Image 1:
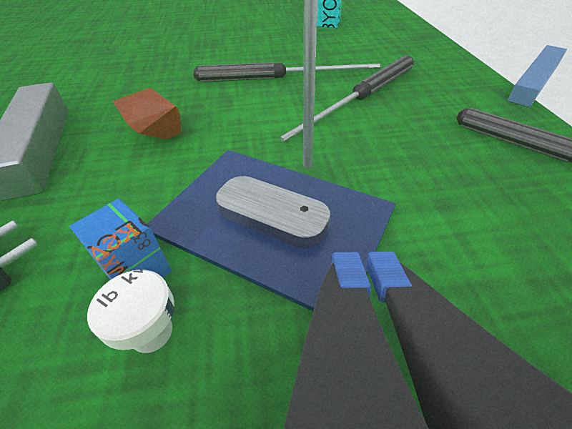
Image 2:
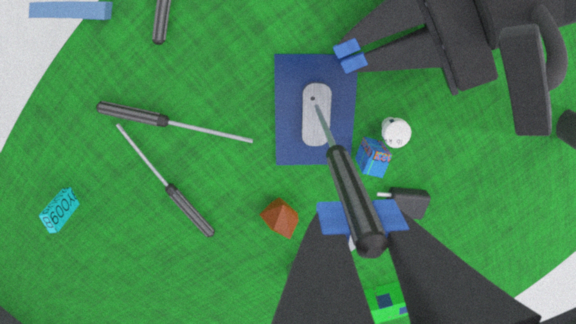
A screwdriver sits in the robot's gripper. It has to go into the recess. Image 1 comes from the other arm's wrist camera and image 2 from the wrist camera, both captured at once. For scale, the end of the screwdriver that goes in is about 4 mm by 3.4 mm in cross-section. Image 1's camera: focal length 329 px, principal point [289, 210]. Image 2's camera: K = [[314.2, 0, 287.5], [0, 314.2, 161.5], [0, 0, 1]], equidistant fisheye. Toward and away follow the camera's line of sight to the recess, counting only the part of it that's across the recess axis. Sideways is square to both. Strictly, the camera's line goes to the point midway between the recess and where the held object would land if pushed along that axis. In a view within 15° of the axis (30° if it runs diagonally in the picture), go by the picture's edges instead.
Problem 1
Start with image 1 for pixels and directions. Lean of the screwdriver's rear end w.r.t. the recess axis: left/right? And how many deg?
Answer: 0 degrees

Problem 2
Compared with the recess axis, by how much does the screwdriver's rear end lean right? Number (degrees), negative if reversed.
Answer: 0

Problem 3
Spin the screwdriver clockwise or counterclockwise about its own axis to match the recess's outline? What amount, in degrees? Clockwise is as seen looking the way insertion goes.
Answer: Unclear from this view: probably between 52 degrees clockwise and 12 degrees clockwise. I'd look again from closer, or from another side.

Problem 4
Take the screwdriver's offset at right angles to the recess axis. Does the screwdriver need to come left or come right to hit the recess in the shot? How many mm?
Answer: Left, 1.2 mm

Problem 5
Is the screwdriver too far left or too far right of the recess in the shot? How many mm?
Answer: Right, 1.2 mm
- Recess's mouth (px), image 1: [304, 208]
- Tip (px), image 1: [307, 165]
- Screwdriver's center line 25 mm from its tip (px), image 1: [308, 112]
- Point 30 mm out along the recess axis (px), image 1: [305, 158]
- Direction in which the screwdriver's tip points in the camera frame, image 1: [0.03, 0.69, 0.73]
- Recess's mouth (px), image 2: [312, 98]
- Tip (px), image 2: [316, 106]
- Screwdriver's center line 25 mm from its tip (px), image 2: [321, 117]
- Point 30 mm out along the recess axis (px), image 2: [316, 109]
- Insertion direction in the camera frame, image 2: [-0.04, -0.47, 0.88]
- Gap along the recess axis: 26.7 mm
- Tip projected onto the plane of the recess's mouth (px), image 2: [312, 96]
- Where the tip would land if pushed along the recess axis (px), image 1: [306, 209]
